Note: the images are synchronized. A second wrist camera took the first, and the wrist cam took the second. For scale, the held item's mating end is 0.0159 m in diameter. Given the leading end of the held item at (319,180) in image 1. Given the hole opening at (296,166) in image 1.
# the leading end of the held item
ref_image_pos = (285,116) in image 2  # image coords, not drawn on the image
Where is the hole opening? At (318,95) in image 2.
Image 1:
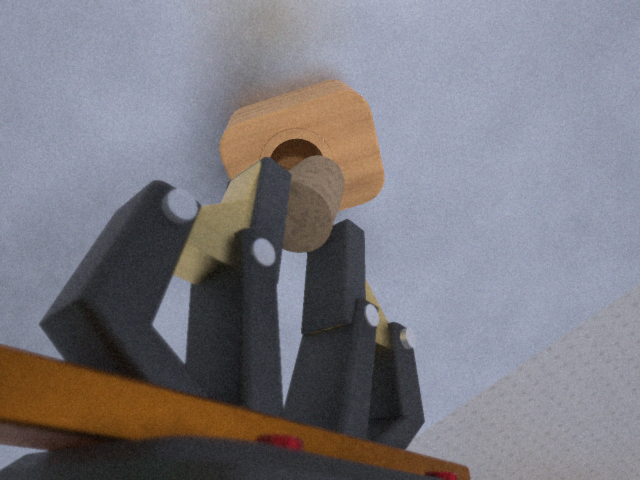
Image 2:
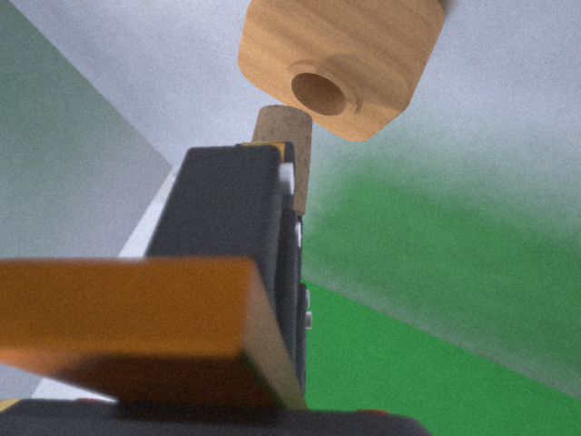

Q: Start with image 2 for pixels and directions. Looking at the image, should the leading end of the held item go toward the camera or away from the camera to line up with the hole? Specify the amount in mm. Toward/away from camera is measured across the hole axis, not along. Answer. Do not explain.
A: away, 2 mm
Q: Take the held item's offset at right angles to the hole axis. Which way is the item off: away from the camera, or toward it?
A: toward
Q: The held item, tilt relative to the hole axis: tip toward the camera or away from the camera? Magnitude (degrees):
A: toward, 6°
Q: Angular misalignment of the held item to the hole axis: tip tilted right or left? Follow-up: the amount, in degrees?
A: left, 18°
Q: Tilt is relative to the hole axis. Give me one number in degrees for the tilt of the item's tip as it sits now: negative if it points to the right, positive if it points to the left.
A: +18°
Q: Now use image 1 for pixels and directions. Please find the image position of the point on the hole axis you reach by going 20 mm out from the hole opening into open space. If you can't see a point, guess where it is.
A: (301,191)
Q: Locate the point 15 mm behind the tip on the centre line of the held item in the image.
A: (304,202)
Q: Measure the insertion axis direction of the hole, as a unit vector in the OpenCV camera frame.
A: [-0.11, -0.47, 0.88]
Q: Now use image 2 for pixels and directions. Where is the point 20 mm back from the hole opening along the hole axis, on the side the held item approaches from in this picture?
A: (286,156)
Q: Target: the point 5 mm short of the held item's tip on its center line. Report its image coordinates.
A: (282,135)
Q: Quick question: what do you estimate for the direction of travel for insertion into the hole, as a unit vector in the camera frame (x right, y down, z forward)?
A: [0.43, -0.87, 0.26]
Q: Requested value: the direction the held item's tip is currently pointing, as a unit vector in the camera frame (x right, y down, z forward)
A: [0.15, -0.98, 0.12]
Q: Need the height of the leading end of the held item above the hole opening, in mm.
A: 11 mm
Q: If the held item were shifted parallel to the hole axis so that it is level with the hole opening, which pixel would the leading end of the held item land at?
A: (304,82)
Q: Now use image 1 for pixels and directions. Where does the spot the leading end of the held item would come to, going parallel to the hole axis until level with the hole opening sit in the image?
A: (315,167)
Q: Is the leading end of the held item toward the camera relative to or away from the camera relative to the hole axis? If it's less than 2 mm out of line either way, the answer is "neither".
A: neither
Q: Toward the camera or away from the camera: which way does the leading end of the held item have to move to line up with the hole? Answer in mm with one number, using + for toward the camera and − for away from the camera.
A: 2
